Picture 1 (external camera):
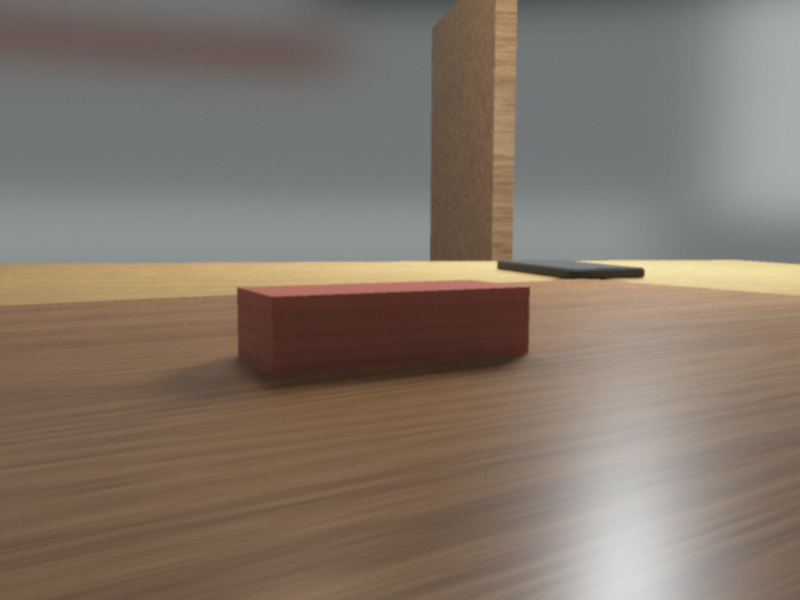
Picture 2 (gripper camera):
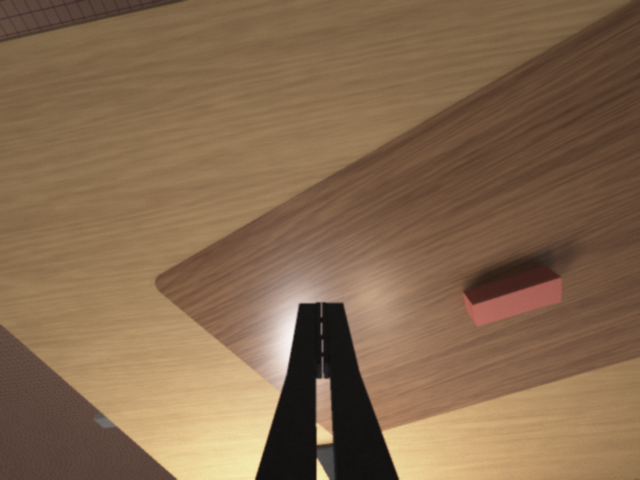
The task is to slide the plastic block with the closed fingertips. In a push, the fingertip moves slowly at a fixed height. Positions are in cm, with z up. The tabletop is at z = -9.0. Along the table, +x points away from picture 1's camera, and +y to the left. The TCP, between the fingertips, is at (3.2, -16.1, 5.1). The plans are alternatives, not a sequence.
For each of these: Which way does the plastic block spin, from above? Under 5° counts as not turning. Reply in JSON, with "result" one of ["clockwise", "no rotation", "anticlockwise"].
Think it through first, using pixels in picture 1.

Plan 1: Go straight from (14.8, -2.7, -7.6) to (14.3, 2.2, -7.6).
Center of mass: (385, 320)
Path: (616, 308) to (462, 309)
The line of the push goes through the center of mass.
That leaves almost no lever to turn it.
Answer: {"result": "no rotation"}

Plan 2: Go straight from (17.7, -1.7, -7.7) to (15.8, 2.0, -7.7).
Center of mass: (385, 320)
Path: (565, 303) to (466, 308)
Looking along the push, its line passes 0.2 cm right of the center of mass.
That leaves almost no lever to turn it.
Answer: {"result": "no rotation"}

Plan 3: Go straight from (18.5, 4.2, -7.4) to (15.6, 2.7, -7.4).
Center of mass: (385, 320)
Path: (399, 292) to (444, 299)
Looking along the push, its line passes 2.4 cm left of the center of mass.
Pushing on the left turns it clockwise.
Answer: {"result": "clockwise"}

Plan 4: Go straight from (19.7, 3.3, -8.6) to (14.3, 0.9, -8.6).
Center of mass: (385, 320)
Path: (421, 319) to (503, 340)
Looking along the push, its line passes 3.4 cm left of the center of mass.
Pushing on the left turns it clockwise.
Answer: {"result": "clockwise"}

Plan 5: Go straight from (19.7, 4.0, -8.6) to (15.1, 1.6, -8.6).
Center of mass: (385, 320)
Path: (404, 319) to (479, 336)
Looking along the push, its line passes 3.1 cm left of the center of mass.
Pushing on the left turns it clockwise.
Answer: {"result": "clockwise"}
